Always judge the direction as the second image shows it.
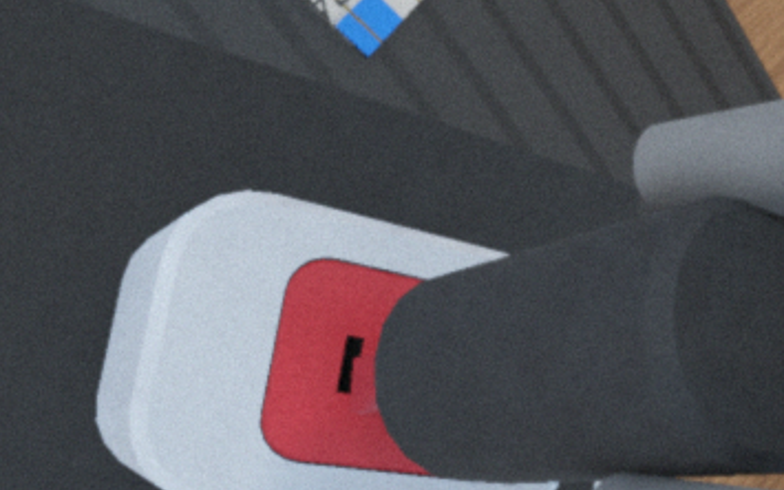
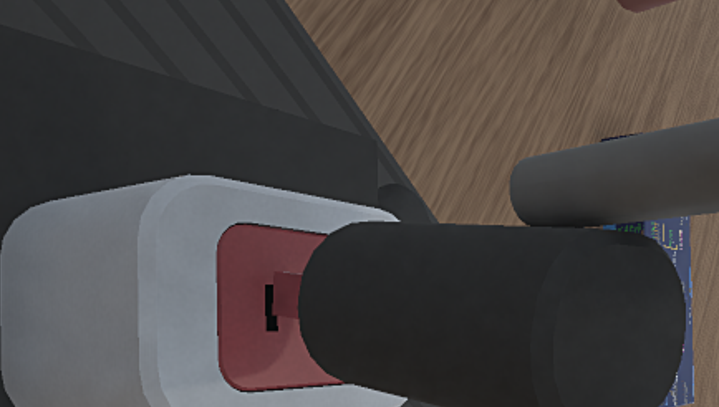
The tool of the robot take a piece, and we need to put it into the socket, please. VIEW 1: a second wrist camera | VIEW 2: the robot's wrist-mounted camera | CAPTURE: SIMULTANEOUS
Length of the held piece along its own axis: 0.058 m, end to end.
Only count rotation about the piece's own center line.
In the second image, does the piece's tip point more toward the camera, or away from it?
away
